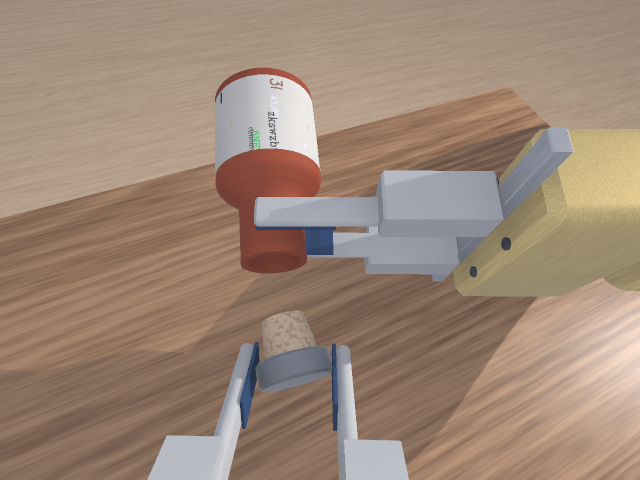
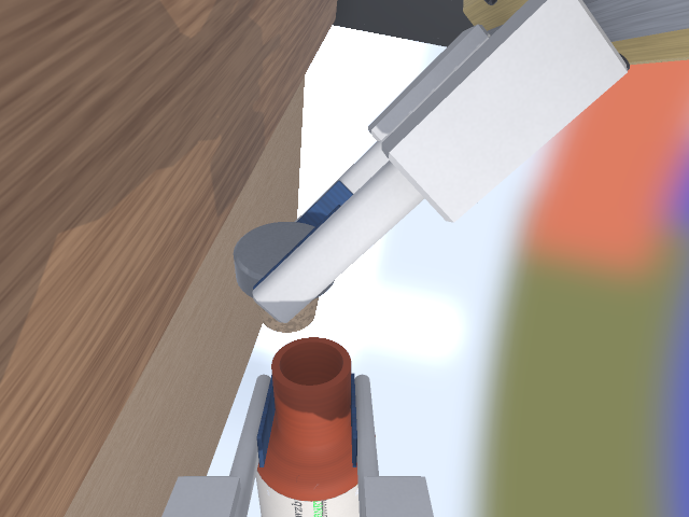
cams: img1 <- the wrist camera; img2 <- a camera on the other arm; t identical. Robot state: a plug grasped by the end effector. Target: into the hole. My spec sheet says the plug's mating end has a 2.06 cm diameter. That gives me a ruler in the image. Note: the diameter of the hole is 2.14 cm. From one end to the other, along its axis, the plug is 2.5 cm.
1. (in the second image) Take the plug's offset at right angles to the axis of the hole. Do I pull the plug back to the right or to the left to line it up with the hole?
right

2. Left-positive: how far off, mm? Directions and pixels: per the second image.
7 mm

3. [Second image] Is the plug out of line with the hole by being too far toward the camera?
Yes

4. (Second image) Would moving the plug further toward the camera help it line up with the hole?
No

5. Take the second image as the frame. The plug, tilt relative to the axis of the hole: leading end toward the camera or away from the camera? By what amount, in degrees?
9.1° away

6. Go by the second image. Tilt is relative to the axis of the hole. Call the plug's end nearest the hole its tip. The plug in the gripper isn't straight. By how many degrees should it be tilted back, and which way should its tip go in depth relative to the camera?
9.1°, tip toward the camera

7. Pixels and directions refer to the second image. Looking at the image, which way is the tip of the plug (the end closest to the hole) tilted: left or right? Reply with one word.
left

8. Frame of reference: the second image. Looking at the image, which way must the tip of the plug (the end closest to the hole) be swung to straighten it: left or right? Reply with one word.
right
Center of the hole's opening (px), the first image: [274, 263]
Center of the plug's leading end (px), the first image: [283, 318]
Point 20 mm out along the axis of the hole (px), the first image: [277, 311]
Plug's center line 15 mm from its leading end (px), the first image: [291, 355]
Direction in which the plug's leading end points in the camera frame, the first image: [-0.25, -0.87, 0.42]
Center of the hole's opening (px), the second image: [311, 362]
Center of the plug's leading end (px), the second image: [287, 312]
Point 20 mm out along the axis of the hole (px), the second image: [309, 313]
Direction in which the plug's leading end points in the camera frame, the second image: [-0.05, 0.80, 0.59]
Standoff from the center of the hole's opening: 21 mm
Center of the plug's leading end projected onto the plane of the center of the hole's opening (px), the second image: [291, 365]
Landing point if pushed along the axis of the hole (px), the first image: [279, 267]
